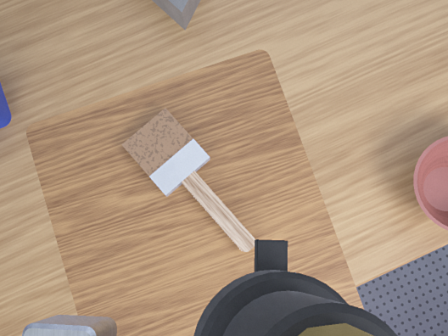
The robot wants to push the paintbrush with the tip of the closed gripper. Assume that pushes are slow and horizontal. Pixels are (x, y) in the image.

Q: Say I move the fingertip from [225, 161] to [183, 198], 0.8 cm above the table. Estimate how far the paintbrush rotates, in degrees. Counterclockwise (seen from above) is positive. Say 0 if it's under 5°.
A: -27
